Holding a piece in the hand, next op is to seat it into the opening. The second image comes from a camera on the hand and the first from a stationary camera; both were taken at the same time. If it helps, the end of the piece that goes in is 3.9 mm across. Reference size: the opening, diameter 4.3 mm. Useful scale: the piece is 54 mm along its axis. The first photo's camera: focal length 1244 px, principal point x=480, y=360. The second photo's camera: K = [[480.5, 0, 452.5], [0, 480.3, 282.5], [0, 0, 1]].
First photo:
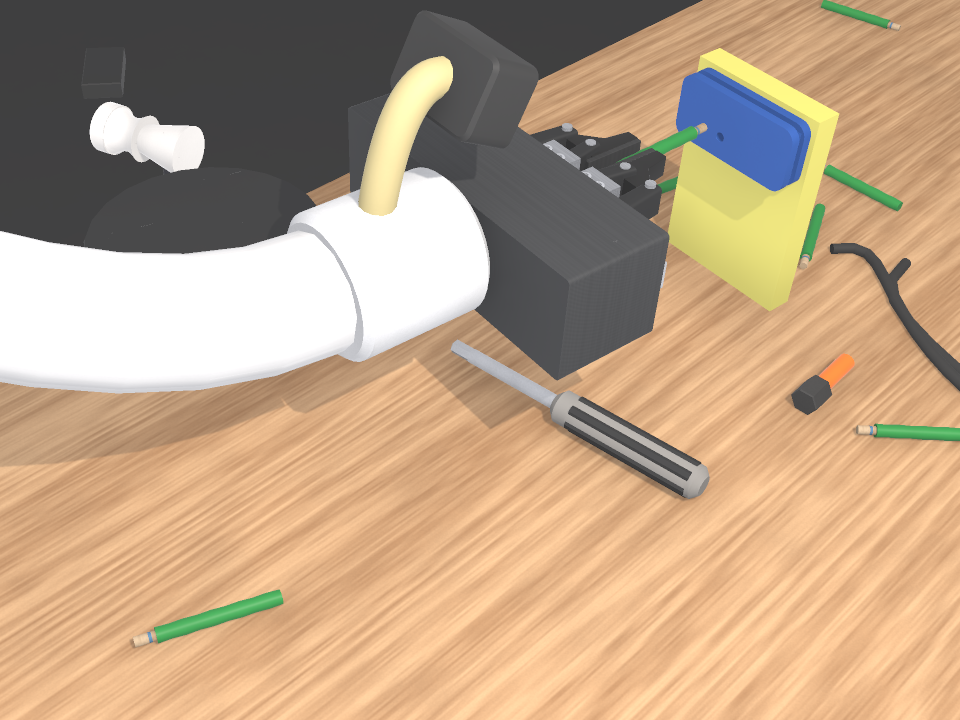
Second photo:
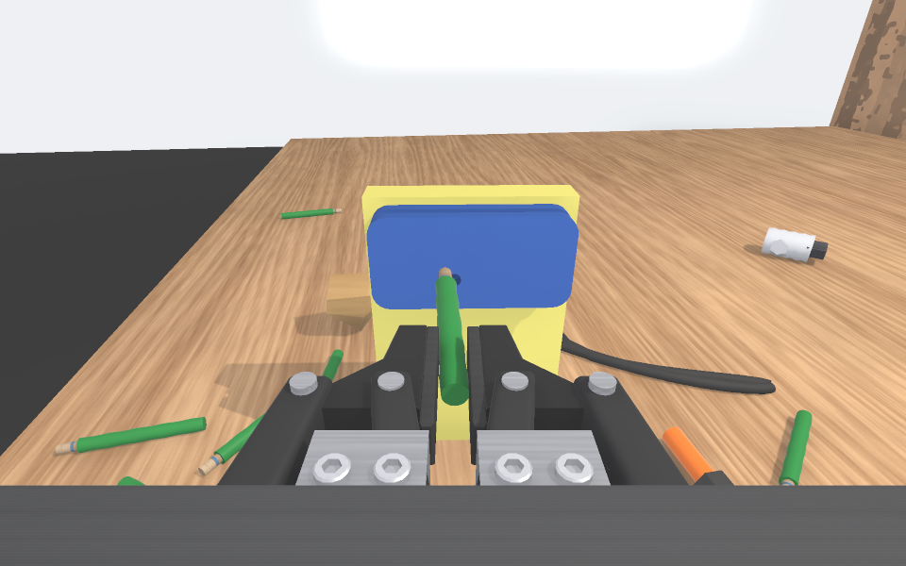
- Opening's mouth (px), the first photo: x=719, y=137
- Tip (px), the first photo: x=704, y=127
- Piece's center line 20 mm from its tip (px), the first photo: x=673, y=141
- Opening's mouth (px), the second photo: x=454, y=280
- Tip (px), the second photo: x=444, y=273
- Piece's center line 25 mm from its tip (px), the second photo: x=448, y=317
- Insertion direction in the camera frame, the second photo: [-0.02, -0.46, 0.89]
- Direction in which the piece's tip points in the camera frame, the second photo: [-0.05, -0.46, 0.89]
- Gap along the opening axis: 8.9 mm
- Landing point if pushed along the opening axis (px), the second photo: x=444, y=260
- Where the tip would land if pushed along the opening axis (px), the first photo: x=717, y=120
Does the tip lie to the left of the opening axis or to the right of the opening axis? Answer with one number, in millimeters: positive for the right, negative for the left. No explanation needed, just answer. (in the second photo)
-2.7
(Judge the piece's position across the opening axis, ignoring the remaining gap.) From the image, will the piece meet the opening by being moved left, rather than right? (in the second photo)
No
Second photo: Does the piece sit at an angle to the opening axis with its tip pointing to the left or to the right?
Left
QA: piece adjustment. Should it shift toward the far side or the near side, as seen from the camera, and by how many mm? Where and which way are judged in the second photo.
Far side, 7.0 mm
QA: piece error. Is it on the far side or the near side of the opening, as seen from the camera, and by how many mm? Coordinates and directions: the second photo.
Near side, 7.0 mm
